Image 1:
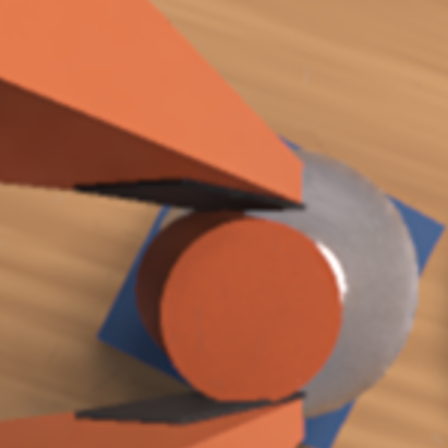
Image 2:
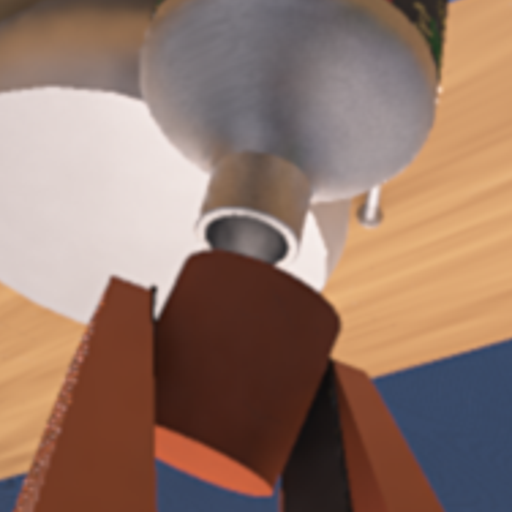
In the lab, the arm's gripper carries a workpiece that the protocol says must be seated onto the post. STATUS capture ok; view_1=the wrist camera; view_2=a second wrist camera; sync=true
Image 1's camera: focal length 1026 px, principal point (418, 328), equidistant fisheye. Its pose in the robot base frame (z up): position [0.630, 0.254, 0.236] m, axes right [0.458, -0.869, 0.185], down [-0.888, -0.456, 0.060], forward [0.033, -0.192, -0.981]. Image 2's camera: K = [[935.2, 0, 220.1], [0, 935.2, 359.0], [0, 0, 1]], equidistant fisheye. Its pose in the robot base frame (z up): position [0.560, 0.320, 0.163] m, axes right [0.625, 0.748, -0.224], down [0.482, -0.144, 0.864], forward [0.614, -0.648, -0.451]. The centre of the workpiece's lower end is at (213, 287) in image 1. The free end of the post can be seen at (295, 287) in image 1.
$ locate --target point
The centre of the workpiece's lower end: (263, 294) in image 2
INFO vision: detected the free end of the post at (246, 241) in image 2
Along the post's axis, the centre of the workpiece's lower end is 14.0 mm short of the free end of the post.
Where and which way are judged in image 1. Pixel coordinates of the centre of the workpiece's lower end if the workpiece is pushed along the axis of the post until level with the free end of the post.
(214, 285)
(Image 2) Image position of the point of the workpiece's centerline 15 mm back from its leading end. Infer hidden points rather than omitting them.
(211, 408)
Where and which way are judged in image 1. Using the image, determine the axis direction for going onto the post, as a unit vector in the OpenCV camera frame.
[-0.18, -0.06, 0.98]
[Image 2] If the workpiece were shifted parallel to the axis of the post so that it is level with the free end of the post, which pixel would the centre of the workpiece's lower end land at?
(285, 201)
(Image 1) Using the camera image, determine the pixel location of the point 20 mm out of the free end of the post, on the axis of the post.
(306, 291)
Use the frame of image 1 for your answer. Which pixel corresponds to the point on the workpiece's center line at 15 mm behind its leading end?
(240, 304)
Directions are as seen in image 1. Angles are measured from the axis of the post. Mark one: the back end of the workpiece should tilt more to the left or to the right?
left
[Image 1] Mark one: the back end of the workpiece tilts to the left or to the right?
right
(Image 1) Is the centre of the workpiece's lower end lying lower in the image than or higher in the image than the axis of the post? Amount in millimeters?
0.5 mm higher
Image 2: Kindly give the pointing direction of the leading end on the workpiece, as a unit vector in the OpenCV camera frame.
[0.40, -0.87, 0.28]
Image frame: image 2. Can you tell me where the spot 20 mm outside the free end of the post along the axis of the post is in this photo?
(212, 371)
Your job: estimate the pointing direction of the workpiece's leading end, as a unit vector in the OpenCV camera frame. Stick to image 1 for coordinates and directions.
[-0.39, -0.17, 0.90]
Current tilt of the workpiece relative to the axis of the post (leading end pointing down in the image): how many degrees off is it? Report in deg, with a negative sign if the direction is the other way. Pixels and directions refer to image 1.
-6.6
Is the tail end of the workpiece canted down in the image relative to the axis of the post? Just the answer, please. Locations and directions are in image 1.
Yes
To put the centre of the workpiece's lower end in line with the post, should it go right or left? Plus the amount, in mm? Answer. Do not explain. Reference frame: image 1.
11.3 mm right
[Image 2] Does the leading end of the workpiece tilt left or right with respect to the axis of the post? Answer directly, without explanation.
Right
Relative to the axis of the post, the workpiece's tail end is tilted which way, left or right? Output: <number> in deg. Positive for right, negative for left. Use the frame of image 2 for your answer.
-9.8
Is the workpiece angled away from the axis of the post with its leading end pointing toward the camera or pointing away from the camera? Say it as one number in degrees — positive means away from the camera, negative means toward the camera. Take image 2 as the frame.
-10.3
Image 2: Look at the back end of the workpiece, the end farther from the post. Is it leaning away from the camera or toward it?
Away
